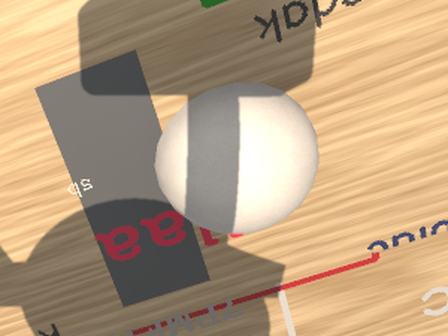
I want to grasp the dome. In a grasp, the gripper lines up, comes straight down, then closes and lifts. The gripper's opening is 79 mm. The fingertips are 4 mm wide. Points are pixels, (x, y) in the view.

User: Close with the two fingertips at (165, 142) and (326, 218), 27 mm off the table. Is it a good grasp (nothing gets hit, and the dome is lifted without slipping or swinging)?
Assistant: No.
